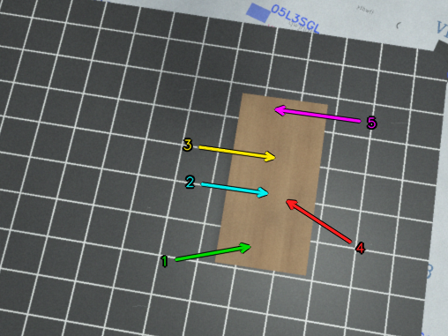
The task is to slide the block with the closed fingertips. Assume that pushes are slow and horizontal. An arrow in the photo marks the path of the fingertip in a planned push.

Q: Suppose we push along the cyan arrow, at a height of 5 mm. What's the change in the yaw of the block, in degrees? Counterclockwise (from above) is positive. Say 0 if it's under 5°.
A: 0
